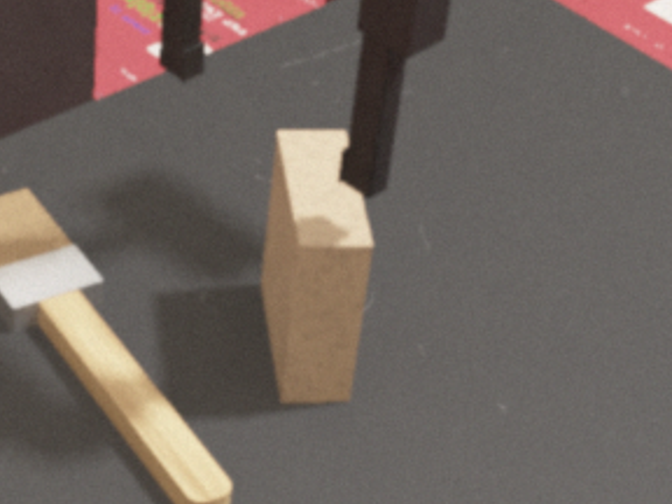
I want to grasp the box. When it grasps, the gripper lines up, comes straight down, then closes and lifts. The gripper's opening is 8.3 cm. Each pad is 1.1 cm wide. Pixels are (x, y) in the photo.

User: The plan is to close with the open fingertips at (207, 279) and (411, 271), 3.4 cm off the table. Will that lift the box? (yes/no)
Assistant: yes
